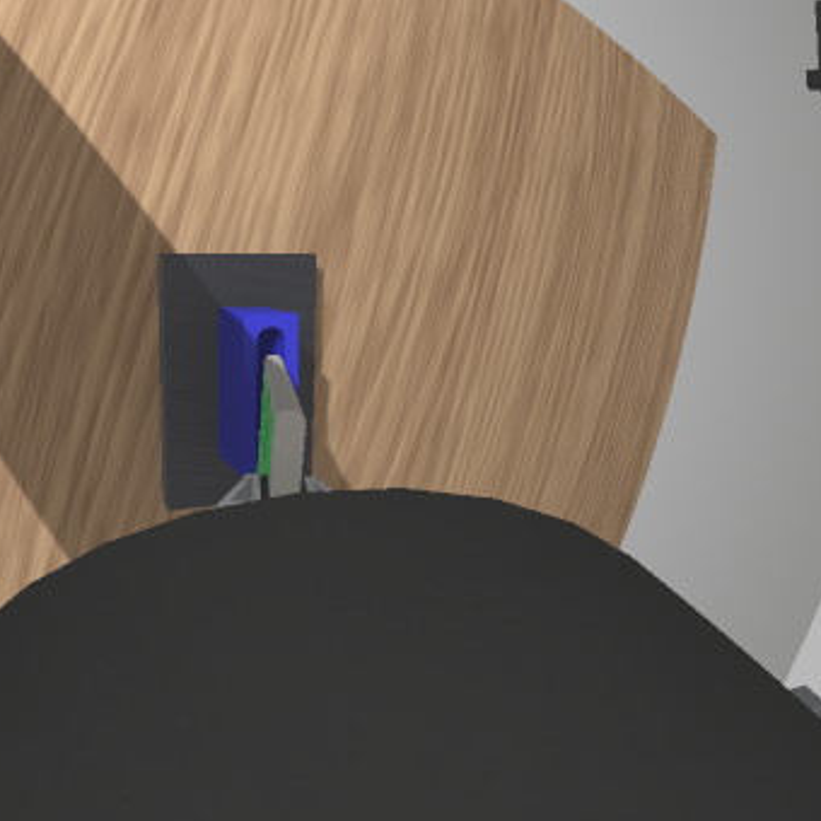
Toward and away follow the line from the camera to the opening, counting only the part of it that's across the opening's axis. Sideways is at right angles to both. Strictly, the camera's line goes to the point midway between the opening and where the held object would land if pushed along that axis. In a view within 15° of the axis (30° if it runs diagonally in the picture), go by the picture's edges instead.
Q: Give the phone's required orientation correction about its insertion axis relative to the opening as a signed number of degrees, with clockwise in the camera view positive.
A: -3°
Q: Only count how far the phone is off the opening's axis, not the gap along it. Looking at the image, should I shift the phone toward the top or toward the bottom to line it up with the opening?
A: Shift it toward the top of the image.
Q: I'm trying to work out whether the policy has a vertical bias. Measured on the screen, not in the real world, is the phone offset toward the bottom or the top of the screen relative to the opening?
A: Bottom
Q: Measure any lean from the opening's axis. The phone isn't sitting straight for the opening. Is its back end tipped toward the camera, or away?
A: Toward
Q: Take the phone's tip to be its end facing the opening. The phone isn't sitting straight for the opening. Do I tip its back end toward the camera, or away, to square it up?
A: Away
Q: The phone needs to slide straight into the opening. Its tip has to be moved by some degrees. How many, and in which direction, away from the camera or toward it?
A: 17 degrees, toward the camera.
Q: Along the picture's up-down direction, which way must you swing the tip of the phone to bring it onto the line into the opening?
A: Downward
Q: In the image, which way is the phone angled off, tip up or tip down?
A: Tip up
